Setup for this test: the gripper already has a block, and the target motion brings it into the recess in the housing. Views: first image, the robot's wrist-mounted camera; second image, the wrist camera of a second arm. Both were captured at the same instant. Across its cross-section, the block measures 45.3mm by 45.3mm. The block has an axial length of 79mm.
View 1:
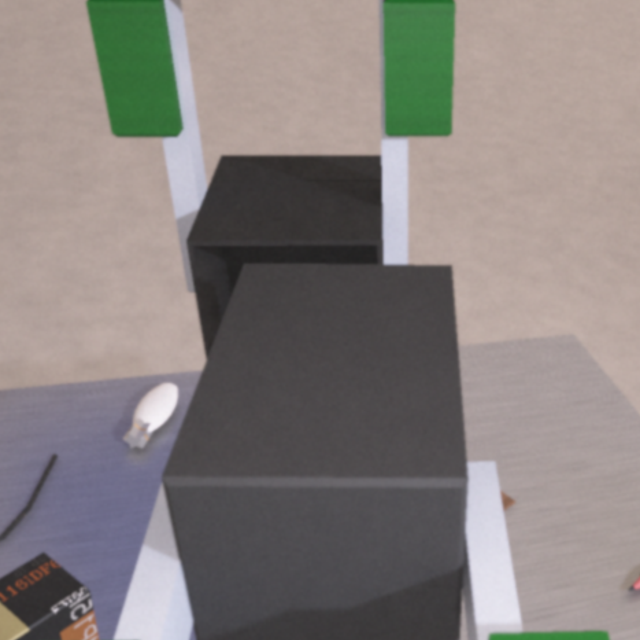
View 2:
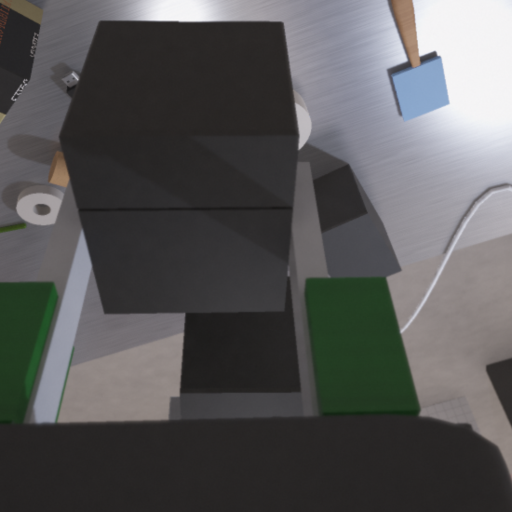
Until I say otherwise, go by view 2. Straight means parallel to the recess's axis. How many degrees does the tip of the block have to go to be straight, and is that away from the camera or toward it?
2°, toward the camera

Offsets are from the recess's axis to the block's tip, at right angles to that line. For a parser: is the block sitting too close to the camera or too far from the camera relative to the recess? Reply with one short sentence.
It is too close to the camera.

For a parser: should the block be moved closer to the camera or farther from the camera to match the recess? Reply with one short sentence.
It should be moved farther from the camera.

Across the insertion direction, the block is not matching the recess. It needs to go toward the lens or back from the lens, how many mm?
Back from the lens, 10 mm.

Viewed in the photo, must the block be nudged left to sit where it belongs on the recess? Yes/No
Yes

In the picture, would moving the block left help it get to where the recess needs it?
Yes

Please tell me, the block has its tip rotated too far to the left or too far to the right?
Too far to the right.

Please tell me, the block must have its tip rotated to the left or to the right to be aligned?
To the left.

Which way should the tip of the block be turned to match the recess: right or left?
Left
